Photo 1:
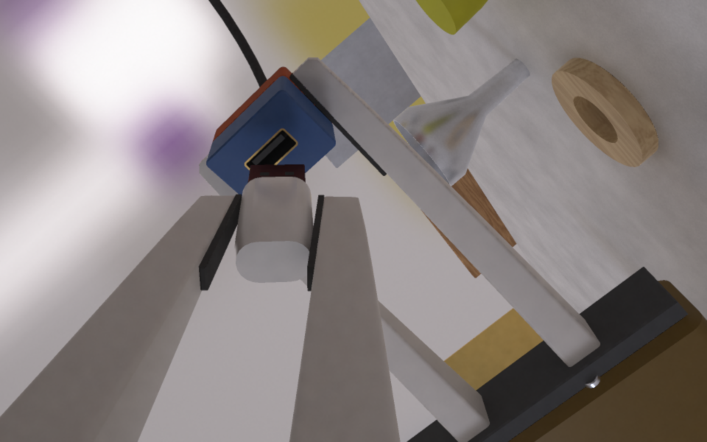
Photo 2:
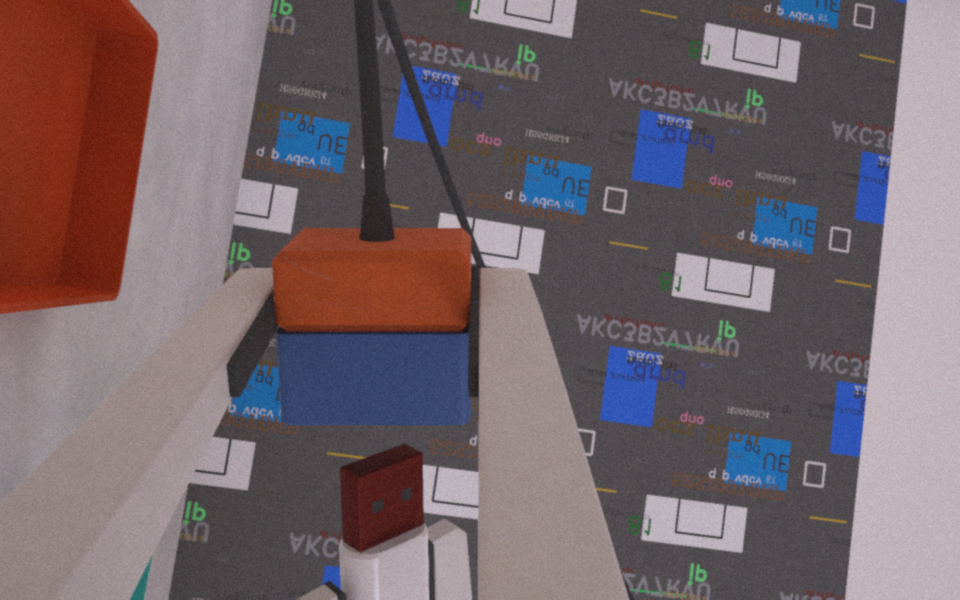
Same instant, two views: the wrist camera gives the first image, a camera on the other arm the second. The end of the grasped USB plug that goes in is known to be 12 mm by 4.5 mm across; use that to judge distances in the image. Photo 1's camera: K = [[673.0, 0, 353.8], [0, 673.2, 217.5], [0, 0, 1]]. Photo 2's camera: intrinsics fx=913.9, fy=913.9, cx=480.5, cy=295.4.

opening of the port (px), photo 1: [271, 153]
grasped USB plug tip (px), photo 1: [277, 173]
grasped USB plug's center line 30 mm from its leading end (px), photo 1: [275, 235]
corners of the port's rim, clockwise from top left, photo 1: [245, 164], [282, 129], [297, 143], [260, 177]
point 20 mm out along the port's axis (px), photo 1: [268, 187]
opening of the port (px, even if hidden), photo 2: [382, 401]
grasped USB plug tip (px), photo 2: [381, 458]
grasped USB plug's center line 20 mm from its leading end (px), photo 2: [385, 581]
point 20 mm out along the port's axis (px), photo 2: [385, 525]
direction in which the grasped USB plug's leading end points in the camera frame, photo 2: [0.00, -0.97, -0.26]
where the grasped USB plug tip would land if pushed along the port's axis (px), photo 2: [380, 407]
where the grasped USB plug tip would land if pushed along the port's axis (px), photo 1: [278, 160]
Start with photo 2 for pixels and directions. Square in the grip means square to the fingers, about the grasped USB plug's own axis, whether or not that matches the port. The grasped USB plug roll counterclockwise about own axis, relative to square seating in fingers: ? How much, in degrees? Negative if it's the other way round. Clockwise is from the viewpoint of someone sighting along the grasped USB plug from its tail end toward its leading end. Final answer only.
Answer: 0
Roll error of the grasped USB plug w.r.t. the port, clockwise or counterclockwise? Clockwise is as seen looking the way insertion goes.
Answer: clockwise
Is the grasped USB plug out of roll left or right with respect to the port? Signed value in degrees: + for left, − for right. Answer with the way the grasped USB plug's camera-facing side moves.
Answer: -43
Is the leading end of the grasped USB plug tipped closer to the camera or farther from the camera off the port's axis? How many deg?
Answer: 0 deg
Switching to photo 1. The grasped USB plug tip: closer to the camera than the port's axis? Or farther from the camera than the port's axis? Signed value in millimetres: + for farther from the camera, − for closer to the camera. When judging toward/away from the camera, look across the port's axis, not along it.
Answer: 1.6
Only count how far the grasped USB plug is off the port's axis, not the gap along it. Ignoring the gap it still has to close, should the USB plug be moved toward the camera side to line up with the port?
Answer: Yes
